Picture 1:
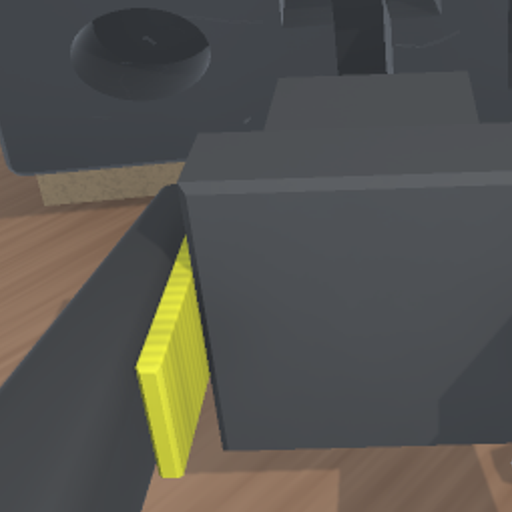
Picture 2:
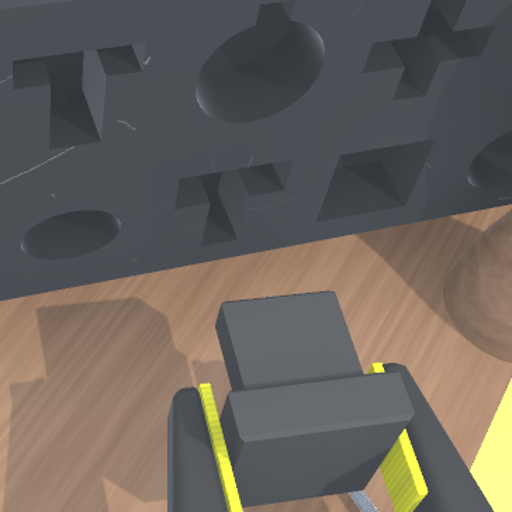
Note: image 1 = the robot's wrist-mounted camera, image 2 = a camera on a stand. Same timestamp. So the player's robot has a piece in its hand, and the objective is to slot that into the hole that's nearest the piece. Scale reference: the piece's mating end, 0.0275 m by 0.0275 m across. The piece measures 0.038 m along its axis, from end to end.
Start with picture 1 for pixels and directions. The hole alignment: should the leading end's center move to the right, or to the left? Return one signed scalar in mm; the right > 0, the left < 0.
1
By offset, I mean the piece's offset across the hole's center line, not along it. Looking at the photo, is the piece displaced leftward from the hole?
Yes
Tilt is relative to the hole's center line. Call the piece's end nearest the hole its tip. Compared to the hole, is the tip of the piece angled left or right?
Right.
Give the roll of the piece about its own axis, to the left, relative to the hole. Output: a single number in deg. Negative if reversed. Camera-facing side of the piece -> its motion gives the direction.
0
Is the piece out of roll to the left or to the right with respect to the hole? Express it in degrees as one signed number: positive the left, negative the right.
0
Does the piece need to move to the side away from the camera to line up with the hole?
No
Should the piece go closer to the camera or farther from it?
Closer
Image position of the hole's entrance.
(363, 37)
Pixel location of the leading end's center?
(377, 151)
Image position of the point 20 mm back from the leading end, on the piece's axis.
(375, 230)
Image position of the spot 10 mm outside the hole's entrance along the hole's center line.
(367, 58)
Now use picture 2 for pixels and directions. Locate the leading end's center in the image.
(265, 325)
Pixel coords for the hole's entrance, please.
(228, 207)
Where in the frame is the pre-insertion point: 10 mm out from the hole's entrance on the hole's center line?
(241, 238)
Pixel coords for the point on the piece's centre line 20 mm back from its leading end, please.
(287, 397)
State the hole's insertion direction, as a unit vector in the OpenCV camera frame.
[-0.28, -0.80, 0.52]
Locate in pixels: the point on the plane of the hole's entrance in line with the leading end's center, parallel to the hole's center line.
(222, 222)
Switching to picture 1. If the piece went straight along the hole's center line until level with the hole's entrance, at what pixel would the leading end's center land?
(362, 66)
